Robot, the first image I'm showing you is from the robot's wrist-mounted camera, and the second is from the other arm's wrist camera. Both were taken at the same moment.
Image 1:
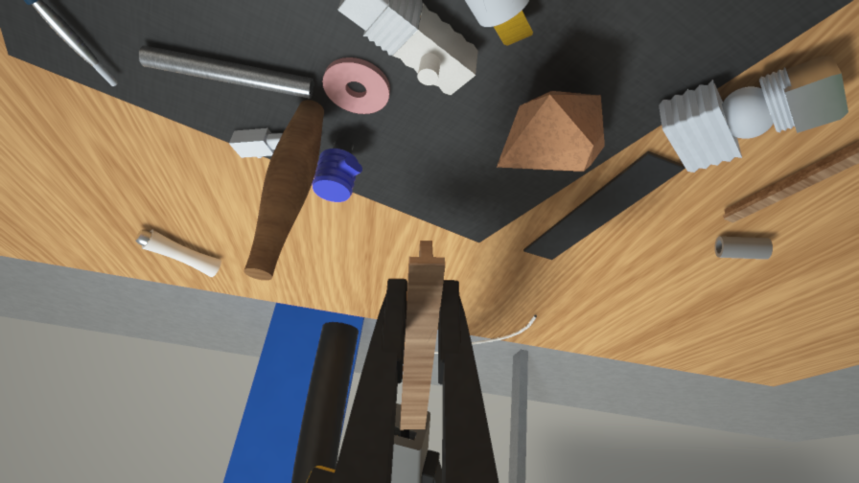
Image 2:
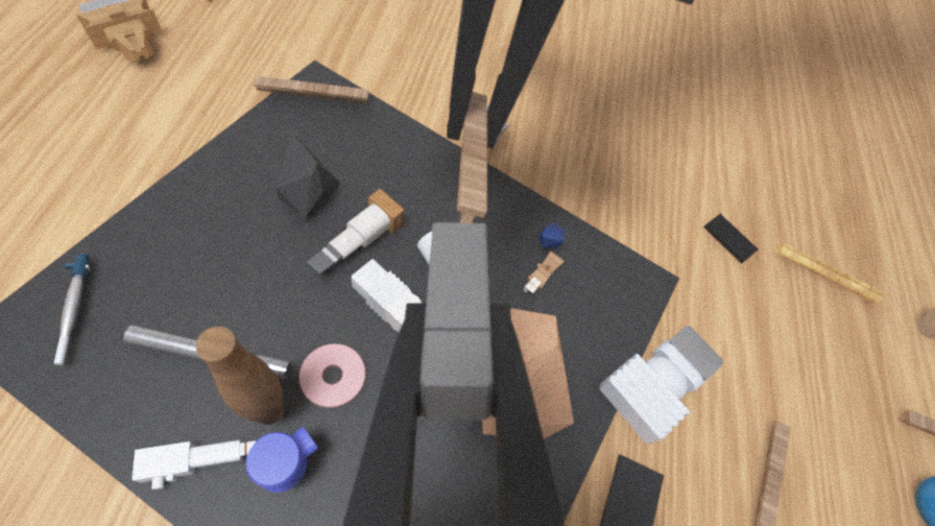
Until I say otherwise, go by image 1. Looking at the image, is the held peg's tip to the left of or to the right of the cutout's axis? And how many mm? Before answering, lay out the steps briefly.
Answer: Tip at (412, 418), cutout at (406, 425)
Gap along the axis ≈ 10.4 mm
Pushed straight in, it lands at (412, 431)
Its miss has a component of 6.2 px to the right
Scale that way ≈ 2.62 px/mm
Offset = 6.2 / 2.62 = 2.4 mm
Answer: 2.4 mm right
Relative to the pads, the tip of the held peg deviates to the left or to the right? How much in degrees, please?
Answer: 2° left
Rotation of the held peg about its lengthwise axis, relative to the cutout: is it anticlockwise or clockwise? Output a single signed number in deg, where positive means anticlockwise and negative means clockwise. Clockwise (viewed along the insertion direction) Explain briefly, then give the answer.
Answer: Across its tip, its midline runs from (400, 418) to (424, 418)
Matched to the cutout, that would run from (400, 415) to (424, 421)
So it's rolled about 17° anticlockwise
Answer: 17
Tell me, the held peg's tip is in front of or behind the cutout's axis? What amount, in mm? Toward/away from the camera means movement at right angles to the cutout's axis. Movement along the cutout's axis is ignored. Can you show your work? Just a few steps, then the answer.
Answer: Image 1: tip at (412, 418), cutout at (406, 425)
Image 2: tip at (468, 218), cutout at (459, 243)
Let g be the gap along the axis, d the offset away from image 1's camera, and s the offset to the right in image 1
s ≈ 2.4 mm
In image 1 it looks 2.5 mm out along the axis: 0.45 g + 0.89 d - 0.01 s = 2.5
In image 2 it looks 8.0 mm out along the axis: 0.65 g - 0.73 d - 0.2 s = 8.0
Solving: g = 10.4 mm, d = -2.4 mm
Answer: 2.4 mm in front
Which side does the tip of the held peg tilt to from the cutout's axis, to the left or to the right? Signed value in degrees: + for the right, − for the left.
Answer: -2
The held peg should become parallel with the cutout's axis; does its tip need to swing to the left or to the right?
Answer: Right
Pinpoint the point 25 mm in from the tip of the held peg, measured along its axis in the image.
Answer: (415, 380)
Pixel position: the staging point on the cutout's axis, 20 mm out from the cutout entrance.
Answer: (406, 398)
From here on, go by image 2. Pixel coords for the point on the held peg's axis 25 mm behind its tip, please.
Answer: (470, 175)
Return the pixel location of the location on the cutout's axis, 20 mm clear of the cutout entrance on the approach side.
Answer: (459, 204)
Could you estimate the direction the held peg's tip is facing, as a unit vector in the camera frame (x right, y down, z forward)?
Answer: [-0.02, 0.67, -0.74]
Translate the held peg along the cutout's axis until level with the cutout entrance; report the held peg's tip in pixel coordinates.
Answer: (468, 239)
